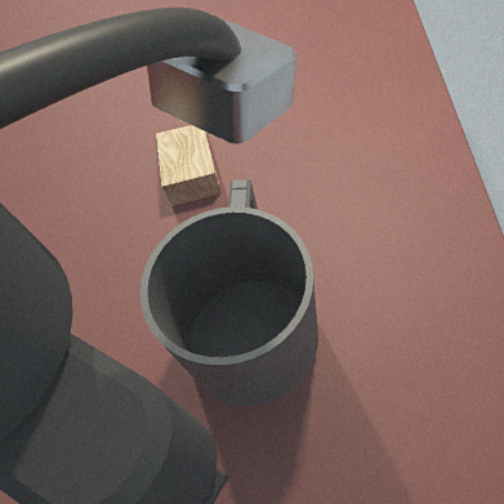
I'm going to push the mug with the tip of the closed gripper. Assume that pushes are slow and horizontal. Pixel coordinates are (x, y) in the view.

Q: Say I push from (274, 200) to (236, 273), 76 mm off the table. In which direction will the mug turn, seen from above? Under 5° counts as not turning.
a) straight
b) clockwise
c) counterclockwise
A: a
